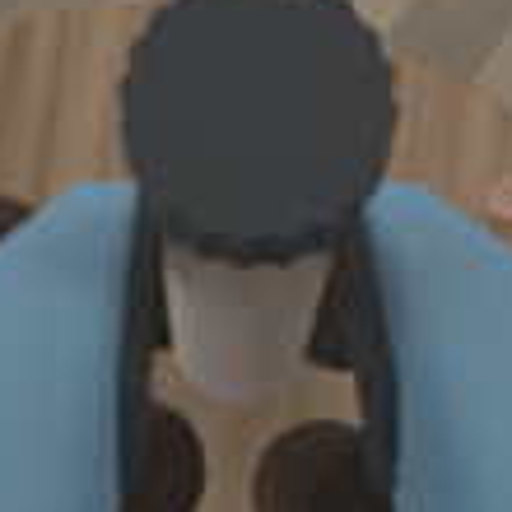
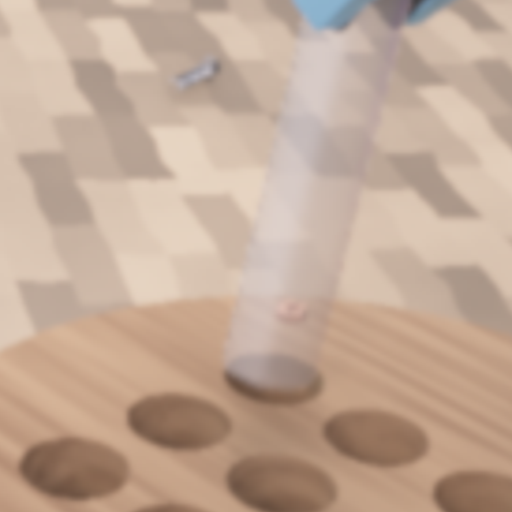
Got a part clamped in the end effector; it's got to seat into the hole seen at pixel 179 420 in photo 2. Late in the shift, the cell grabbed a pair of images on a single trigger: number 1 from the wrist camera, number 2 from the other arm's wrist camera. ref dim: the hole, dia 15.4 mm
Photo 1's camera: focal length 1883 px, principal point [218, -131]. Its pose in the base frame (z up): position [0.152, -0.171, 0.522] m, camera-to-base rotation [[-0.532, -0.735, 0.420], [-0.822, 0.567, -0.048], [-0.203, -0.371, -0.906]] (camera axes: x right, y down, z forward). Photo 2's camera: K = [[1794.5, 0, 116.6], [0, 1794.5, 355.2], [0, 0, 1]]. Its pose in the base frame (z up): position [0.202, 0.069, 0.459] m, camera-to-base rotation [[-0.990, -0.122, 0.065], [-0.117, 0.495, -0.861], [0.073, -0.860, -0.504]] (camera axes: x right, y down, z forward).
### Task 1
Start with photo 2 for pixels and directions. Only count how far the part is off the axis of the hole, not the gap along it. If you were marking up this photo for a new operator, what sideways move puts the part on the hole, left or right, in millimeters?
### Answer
Left, 11.7 mm
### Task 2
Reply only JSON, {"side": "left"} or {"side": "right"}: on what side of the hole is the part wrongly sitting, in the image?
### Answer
{"side": "right"}
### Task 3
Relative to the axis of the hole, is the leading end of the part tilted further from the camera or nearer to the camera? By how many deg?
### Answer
10° nearer
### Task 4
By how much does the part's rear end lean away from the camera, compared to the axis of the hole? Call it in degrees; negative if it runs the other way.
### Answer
10
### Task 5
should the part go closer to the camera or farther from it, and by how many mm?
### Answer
closer to the camera, 4.2 mm
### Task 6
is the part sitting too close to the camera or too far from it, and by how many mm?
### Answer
too far from the camera, 4.2 mm
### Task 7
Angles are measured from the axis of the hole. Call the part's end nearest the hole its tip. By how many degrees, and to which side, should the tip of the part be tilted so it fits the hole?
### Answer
6° to the right
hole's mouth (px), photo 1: [161, 279]
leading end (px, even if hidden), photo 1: [239, 337]
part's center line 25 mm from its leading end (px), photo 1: [242, 293]
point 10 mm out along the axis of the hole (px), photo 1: [139, 262]
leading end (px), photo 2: [267, 374]
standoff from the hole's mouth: 7.0 mm
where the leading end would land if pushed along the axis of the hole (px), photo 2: [261, 415]
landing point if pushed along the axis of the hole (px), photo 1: [251, 347]
